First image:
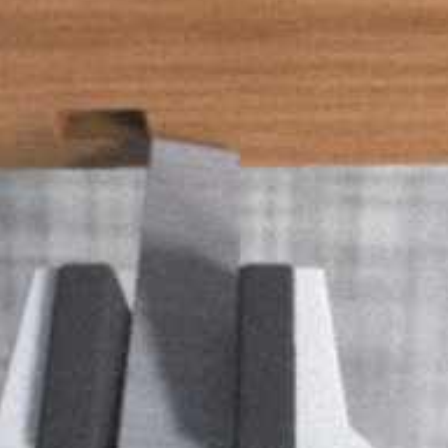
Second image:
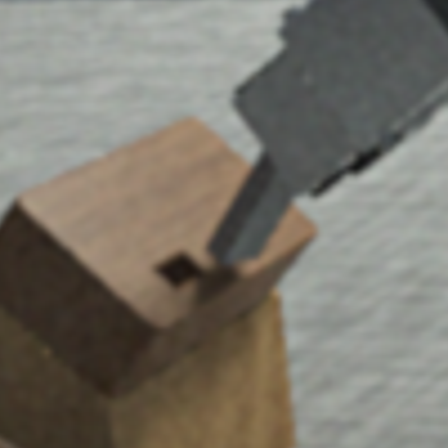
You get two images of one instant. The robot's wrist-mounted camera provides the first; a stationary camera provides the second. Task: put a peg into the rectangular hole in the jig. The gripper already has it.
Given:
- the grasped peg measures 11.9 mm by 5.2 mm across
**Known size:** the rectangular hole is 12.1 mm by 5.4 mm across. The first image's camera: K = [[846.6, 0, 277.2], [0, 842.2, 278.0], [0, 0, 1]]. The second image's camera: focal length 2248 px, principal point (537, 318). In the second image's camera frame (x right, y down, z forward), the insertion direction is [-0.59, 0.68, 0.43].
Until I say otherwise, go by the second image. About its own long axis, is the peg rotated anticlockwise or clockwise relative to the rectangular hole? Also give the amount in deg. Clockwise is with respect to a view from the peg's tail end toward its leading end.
Clockwise, 14 degrees

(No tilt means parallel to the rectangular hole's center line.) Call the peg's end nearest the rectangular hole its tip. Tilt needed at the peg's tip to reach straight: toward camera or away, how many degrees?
Away, 3°

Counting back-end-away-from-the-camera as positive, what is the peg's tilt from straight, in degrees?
3 degrees

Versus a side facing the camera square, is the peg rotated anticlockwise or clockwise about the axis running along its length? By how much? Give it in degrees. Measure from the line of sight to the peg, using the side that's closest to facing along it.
Hard to tell from this view: probably between 45 degrees clockwise and 11 degrees clockwise. I'd look again from closer, or from another side.

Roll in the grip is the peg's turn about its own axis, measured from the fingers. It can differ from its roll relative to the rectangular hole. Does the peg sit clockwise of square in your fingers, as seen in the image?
Yes

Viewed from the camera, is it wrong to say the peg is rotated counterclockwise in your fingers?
Yes

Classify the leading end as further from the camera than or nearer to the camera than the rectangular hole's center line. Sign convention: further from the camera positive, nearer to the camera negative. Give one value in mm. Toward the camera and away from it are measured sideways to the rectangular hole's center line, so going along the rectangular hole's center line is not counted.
11.8

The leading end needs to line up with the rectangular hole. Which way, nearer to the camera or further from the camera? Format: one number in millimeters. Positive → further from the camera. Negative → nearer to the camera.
-11.8

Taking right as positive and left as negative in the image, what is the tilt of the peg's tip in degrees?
6°
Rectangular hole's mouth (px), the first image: (100, 128)
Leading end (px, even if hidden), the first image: (193, 157)
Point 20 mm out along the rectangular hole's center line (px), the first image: (80, 239)
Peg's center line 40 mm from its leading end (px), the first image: (180, 390)
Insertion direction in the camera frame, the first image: [0.00, -0.80, 0.60]
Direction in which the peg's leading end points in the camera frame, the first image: [-0.03, -0.72, 0.69]
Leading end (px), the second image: (230, 255)
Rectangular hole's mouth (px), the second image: (180, 269)
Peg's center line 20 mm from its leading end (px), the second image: (278, 174)
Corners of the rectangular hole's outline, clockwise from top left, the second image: (154, 268), (184, 251), (204, 270), (175, 288)
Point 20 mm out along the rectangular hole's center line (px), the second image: (236, 195)
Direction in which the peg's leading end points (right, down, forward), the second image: [-0.52, 0.76, 0.39]
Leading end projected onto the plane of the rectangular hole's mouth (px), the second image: (223, 264)
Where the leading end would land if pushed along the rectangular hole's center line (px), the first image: (195, 145)

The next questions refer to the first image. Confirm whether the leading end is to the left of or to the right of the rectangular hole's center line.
Right

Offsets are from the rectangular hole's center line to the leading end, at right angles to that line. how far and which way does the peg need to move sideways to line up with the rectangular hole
13.2 mm left
